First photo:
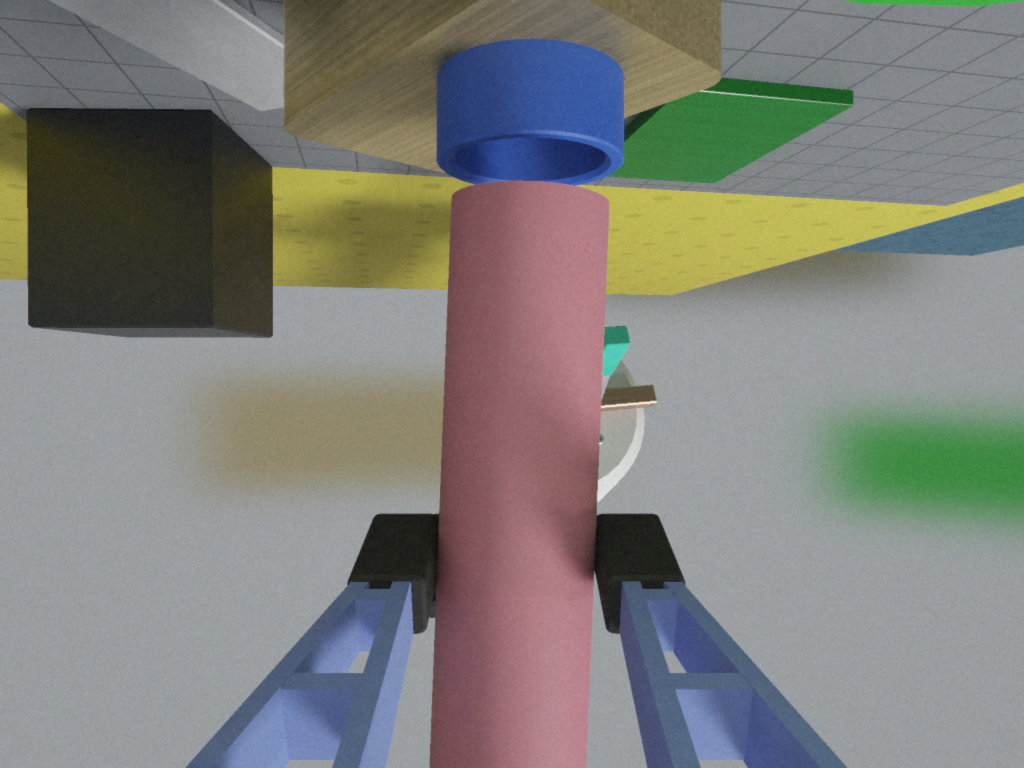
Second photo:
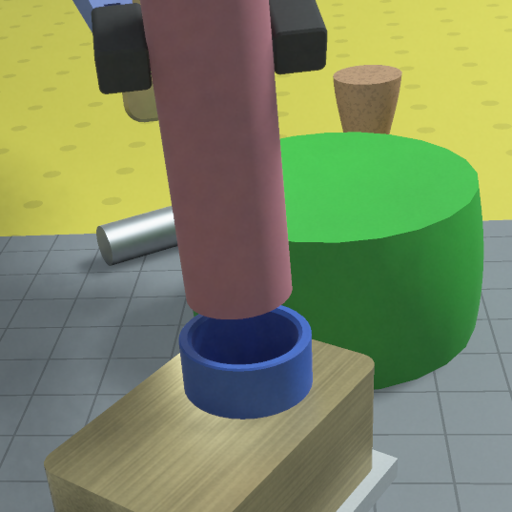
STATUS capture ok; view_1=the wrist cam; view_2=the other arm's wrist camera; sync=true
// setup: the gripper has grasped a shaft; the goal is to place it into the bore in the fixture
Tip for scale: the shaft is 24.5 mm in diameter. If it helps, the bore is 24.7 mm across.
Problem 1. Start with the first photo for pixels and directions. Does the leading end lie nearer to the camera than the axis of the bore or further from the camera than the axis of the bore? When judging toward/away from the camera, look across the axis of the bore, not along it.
nearer

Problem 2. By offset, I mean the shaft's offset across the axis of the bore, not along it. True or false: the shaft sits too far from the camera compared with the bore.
False

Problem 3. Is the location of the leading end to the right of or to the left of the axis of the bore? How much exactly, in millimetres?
0.0 mm
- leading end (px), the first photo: [530, 202]
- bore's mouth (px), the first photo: [529, 165]
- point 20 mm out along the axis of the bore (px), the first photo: [529, 287]
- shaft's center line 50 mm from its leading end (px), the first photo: [517, 524]
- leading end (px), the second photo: [238, 291]
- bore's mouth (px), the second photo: [244, 333]
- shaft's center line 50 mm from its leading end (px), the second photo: [213, 73]
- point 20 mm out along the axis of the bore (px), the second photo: [238, 254]
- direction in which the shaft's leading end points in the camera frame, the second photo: [0.12, 0.83, 0.55]
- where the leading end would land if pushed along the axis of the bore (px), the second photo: [240, 320]
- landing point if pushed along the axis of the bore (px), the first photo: [530, 153]
